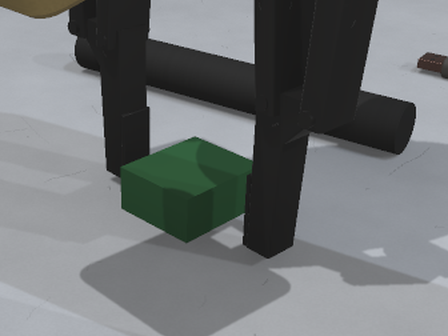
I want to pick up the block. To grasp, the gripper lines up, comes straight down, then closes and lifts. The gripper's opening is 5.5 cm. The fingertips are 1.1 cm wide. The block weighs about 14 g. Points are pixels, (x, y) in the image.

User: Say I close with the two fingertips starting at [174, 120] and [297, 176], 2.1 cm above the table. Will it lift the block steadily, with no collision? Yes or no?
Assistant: No
